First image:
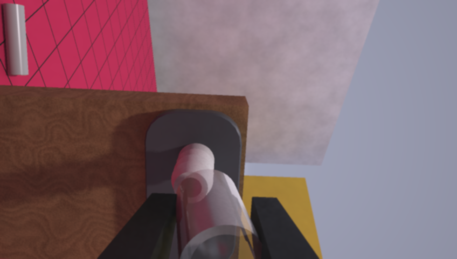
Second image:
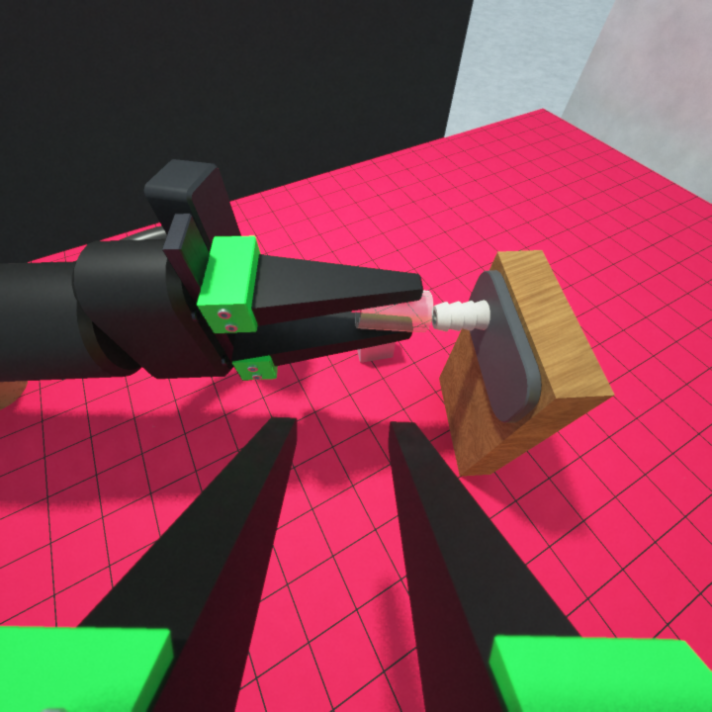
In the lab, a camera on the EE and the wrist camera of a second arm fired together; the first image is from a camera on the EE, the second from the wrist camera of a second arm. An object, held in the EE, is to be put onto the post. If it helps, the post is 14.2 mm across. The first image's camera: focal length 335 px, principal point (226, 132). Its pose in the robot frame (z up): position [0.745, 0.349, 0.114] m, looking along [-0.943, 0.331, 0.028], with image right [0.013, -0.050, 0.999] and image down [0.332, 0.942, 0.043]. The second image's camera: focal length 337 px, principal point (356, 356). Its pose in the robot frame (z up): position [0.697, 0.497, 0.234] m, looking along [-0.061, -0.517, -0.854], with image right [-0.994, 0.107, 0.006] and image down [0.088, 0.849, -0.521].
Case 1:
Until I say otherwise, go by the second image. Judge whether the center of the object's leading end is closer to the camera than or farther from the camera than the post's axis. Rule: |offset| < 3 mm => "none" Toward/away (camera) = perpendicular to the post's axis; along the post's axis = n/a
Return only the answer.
Closer
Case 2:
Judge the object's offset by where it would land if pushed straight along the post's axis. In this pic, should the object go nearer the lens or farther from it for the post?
Farther
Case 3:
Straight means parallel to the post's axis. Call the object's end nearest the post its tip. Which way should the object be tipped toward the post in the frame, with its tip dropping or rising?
rising
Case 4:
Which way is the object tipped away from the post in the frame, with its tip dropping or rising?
dropping
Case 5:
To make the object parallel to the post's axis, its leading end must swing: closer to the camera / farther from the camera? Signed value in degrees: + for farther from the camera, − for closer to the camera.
-6
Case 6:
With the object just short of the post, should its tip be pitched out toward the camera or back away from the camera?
Out toward the camera
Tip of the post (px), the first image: (190, 187)
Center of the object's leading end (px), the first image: (206, 197)
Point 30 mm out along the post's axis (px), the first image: (179, 244)
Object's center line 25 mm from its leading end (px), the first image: (218, 245)
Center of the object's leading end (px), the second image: (425, 311)
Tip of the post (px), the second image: (434, 317)
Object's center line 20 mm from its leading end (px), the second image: (383, 308)
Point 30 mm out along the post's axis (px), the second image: (371, 320)
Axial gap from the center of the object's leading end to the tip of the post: 5 mm
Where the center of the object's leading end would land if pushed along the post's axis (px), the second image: (437, 311)
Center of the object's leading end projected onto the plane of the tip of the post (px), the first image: (207, 190)
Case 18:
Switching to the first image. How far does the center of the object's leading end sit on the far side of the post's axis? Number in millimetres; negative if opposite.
0
